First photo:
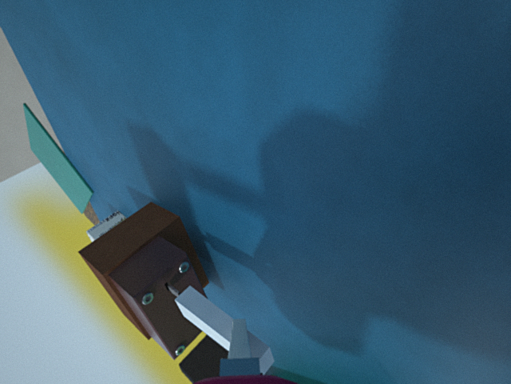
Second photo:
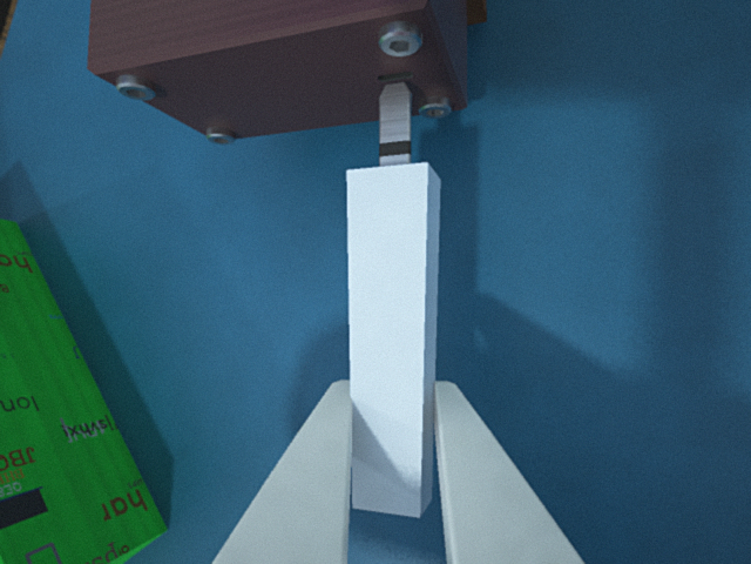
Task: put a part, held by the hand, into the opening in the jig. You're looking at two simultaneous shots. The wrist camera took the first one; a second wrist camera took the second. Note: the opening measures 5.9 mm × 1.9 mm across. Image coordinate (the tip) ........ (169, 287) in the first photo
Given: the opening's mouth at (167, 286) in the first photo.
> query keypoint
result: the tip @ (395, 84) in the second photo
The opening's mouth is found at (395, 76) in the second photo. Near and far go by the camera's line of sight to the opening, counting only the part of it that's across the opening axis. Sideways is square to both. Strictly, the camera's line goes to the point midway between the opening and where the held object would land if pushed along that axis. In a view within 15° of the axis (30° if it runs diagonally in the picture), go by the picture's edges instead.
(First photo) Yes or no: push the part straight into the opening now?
Yes. It's lined up and straight, so slide it straight in.
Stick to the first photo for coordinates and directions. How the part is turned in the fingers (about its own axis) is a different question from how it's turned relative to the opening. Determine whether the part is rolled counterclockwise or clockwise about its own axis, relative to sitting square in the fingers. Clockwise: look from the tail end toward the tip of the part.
Counterclockwise
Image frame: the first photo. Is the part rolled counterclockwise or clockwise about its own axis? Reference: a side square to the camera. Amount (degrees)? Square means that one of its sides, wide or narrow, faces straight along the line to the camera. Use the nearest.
Can't tell exactly from this view: probably between 41° clockwise and 8° clockwise. I'd look again from closer, or from another side.
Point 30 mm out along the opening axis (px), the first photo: (202, 313)
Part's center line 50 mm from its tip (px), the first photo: (232, 335)
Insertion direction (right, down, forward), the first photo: [-0.72, -0.25, 0.64]
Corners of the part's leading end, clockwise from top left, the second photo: (384, 85), (405, 81), (406, 84), (386, 87)
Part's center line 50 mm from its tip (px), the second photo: (393, 376)
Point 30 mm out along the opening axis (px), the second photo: (394, 248)
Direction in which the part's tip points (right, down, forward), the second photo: [0.01, -1.00, 0.08]
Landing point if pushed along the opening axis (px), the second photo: (395, 77)
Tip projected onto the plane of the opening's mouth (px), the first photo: (168, 286)
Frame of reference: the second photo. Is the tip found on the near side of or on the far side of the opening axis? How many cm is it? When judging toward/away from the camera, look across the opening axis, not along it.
Far side, 0.01 cm
